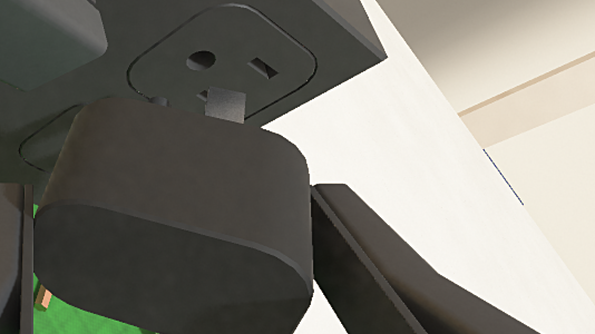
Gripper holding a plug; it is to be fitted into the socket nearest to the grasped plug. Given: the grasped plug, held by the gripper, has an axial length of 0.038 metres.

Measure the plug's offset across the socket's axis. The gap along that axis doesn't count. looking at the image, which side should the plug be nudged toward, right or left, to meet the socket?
right
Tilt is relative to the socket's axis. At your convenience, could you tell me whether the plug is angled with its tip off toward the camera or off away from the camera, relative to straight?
Away
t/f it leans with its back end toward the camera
true
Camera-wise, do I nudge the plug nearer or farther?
farther
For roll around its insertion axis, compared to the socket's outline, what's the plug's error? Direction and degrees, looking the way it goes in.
Counterclockwise 38°
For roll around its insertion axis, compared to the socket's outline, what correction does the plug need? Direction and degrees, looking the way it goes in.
Clockwise 38°
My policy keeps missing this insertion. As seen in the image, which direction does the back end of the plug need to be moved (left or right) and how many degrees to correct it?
Right, 12 degrees
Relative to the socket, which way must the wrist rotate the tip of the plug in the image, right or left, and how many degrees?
Left, 12 degrees
